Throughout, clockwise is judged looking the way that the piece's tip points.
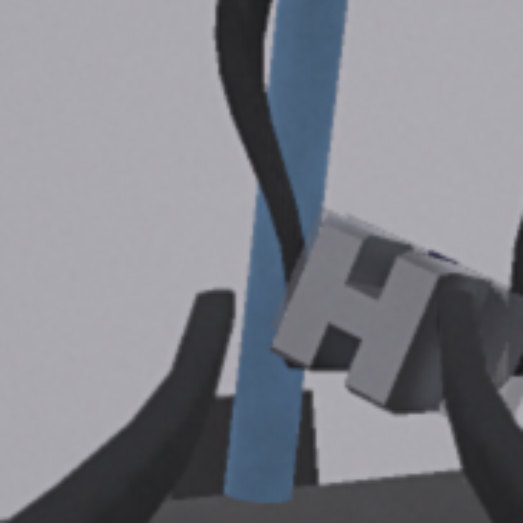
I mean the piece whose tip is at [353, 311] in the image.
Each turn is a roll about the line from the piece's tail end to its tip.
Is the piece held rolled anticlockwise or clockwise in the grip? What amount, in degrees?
anticlockwise, 23°
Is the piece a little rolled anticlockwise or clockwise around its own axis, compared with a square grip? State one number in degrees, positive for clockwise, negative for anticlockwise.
-23
